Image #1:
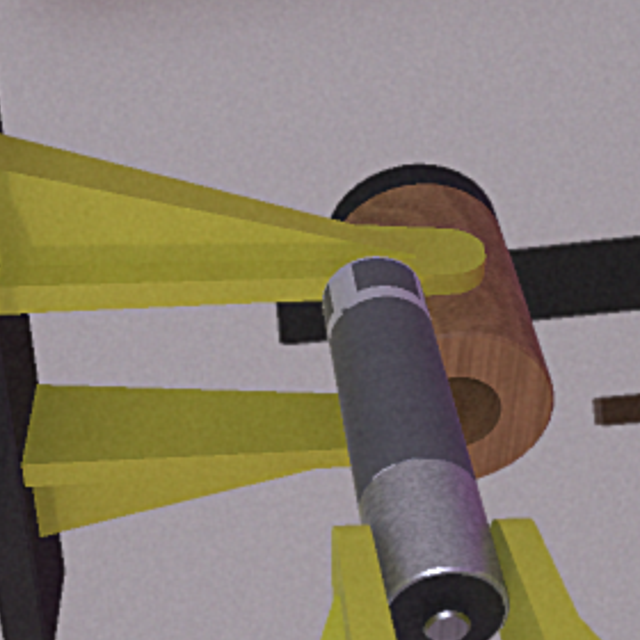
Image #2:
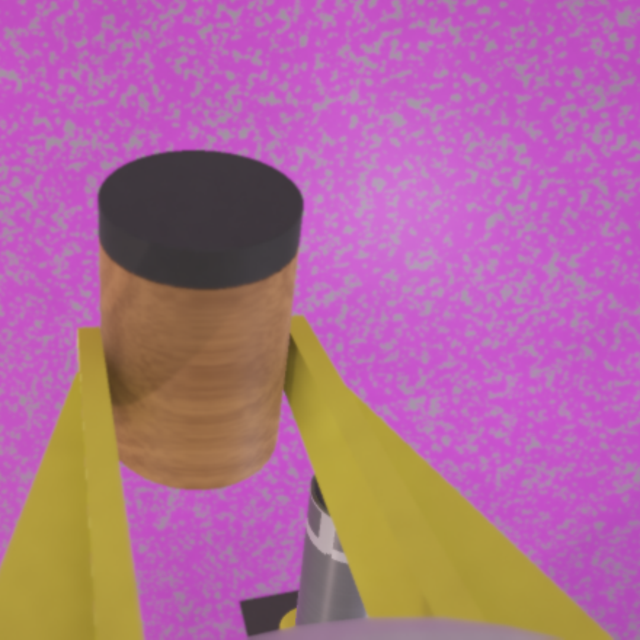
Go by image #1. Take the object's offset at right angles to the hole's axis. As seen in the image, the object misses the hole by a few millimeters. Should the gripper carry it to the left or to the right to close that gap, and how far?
To the right, 5.9 mm
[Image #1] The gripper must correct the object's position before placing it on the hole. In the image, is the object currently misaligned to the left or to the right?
To the left
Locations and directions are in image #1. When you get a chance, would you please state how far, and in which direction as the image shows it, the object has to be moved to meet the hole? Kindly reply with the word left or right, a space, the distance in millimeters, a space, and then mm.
right 5.9 mm
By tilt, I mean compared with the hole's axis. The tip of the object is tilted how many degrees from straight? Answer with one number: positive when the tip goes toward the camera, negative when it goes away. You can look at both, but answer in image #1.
-2°
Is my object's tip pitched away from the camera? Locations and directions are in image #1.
Yes.
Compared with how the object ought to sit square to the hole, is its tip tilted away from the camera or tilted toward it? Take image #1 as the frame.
Away from the camera
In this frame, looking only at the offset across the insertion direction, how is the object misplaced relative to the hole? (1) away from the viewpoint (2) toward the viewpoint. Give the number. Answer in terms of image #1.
2
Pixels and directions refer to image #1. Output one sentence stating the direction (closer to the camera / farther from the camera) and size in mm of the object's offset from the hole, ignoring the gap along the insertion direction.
The object is 21.0 mm closer to the camera.
